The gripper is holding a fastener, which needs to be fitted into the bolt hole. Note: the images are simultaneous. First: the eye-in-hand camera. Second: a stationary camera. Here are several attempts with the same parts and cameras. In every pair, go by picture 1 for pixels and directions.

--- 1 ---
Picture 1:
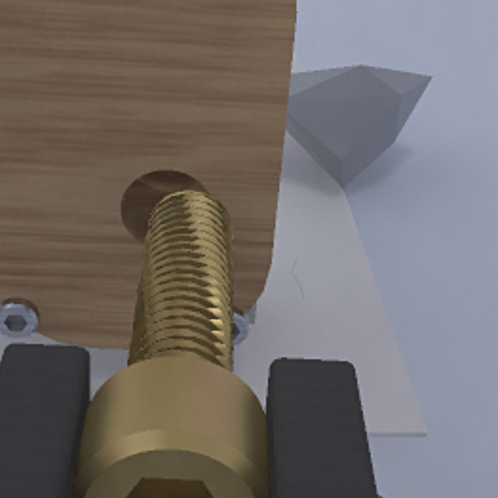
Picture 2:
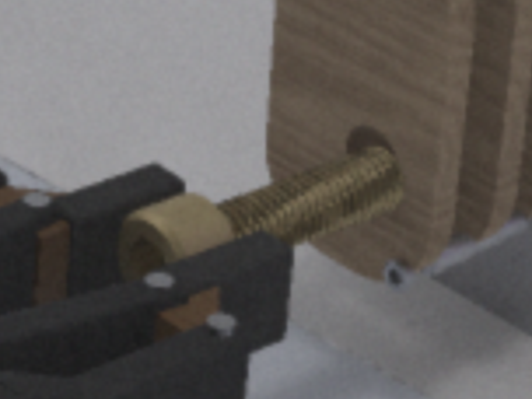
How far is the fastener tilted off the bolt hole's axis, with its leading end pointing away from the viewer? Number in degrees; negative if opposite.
2.1
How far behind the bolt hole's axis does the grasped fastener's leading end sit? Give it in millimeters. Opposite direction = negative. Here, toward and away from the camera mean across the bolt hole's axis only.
2
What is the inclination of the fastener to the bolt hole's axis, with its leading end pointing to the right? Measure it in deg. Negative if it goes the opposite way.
1.4
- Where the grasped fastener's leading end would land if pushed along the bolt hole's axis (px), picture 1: (190, 224)
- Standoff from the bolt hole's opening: 0 mm

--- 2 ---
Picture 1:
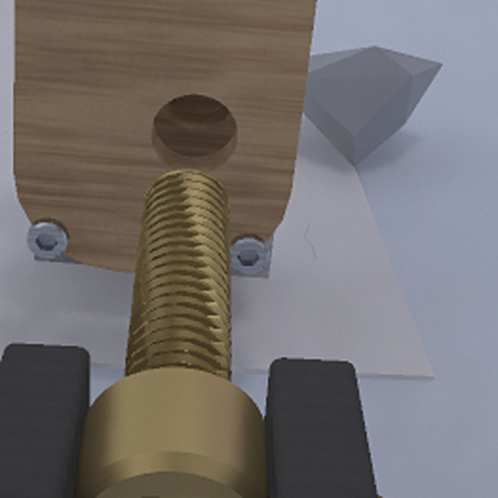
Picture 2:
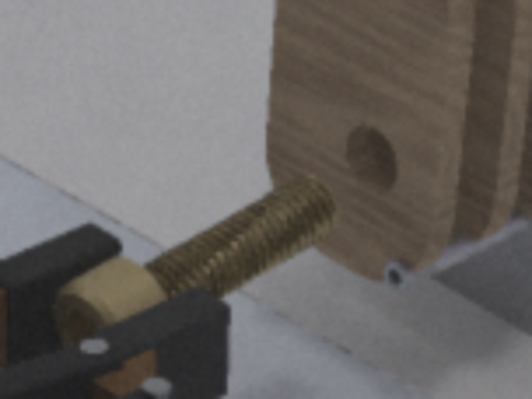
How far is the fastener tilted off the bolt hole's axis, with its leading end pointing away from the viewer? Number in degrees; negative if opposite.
-6.2
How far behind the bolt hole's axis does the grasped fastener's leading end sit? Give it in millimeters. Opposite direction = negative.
5
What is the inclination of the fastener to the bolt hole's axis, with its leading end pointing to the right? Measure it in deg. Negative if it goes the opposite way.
-0.4
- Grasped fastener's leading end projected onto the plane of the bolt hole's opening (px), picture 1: (189, 163)
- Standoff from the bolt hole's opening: 12 mm

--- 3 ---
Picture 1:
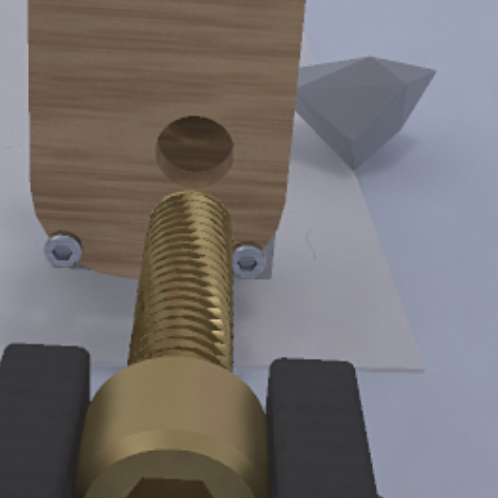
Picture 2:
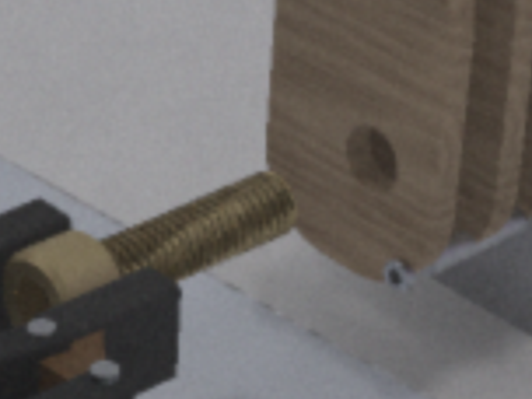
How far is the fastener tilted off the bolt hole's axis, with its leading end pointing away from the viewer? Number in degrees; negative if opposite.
0.0
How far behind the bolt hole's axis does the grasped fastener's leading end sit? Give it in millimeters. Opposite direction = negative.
0
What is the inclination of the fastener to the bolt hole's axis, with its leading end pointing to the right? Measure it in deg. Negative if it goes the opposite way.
0.0
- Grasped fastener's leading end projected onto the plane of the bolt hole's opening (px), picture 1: (195, 152)
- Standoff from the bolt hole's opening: 23 mm

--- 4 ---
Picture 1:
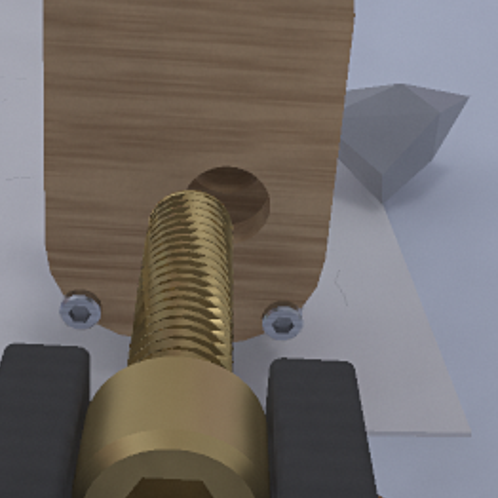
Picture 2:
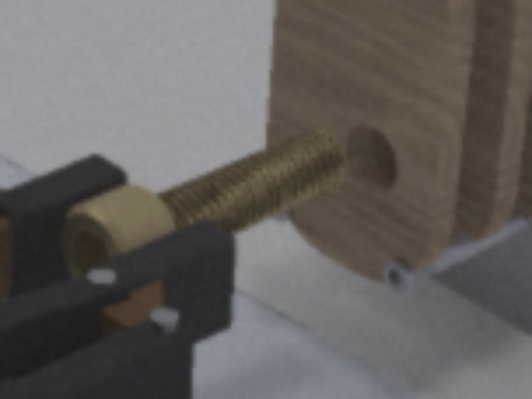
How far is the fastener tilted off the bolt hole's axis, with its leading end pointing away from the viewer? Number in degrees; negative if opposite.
0.0
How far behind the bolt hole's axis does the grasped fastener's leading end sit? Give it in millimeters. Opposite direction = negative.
0
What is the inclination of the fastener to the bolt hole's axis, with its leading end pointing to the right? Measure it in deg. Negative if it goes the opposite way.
0.0
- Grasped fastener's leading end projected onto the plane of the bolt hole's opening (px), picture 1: (191, 203)
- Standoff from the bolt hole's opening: 7 mm

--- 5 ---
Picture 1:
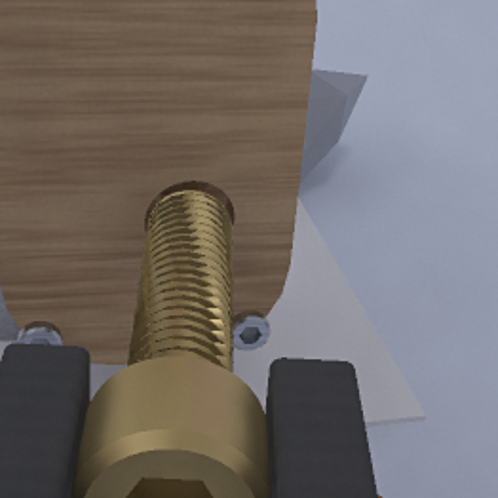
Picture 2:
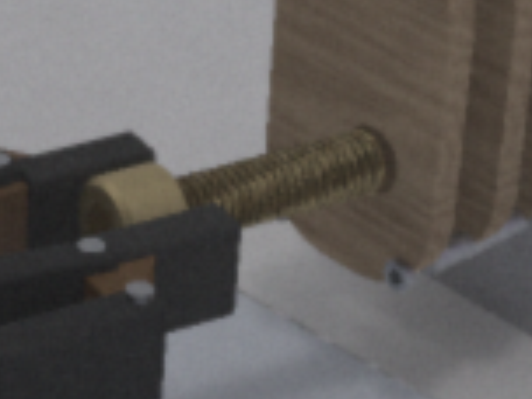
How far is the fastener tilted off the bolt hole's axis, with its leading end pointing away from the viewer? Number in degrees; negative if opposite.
3.9
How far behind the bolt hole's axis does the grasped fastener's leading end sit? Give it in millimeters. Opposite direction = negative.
0
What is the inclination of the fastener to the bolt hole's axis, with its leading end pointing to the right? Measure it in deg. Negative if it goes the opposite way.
9.6
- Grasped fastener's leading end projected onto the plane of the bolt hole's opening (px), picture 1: (189, 221)
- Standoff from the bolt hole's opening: 1 mm

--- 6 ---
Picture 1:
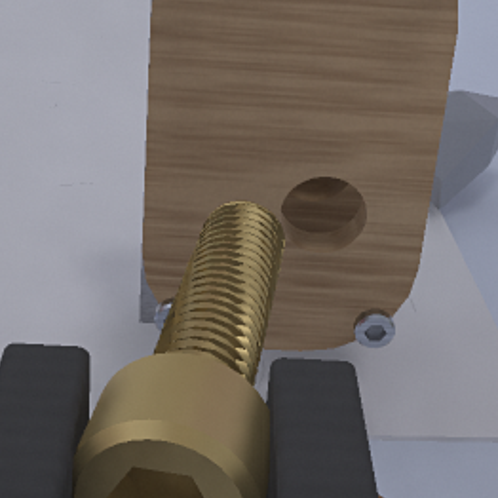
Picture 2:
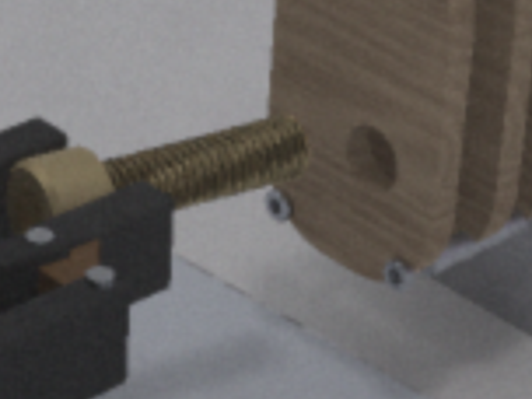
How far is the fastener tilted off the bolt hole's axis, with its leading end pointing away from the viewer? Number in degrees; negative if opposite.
3.2
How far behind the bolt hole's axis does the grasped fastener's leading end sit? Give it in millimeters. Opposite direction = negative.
-2
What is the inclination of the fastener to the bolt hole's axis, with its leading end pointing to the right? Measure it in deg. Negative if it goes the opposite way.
8.7
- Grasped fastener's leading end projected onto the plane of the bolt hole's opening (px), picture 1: (243, 209)
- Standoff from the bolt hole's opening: 8 mm
